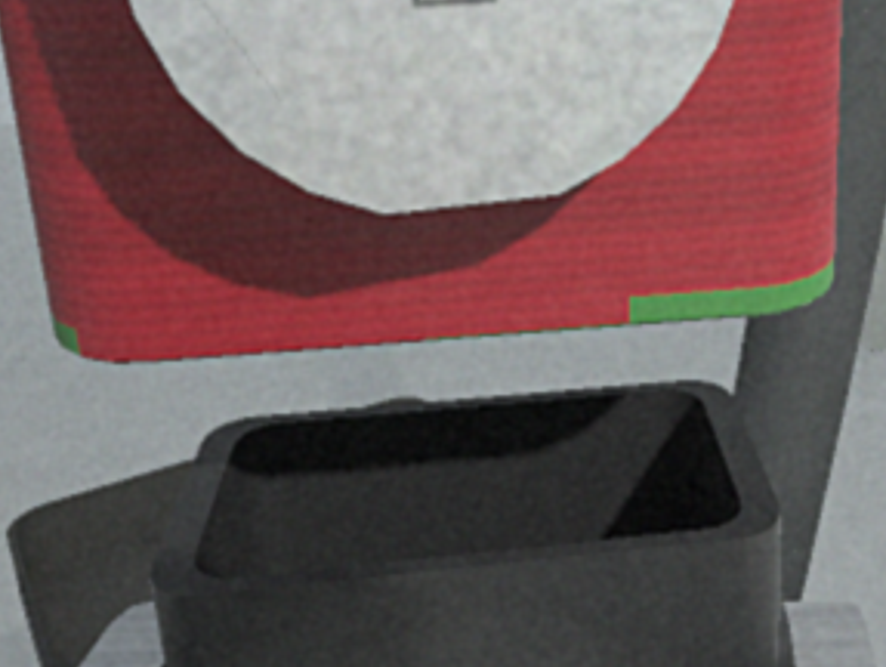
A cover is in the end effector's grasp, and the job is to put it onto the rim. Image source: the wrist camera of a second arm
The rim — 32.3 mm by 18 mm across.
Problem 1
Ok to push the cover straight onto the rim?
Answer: Yes. It's lined up and straight, so push it straight on.
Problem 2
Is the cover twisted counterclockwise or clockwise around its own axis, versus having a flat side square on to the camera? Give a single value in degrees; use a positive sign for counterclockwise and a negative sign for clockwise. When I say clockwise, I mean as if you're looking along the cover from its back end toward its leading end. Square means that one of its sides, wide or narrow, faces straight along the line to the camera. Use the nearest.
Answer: -2
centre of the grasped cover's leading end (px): [462, 253]
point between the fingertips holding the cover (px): [416, 100]
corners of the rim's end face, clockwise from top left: [210, 419], [724, 376], [791, 533], [137, 601]
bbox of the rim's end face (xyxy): [137, 376, 791, 601]
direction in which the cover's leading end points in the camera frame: [0.01, 0.95, 0.31]
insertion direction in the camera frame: [0.01, 0.95, 0.32]
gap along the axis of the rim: 13.3 mm
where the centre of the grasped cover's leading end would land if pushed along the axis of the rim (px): [478, 472]
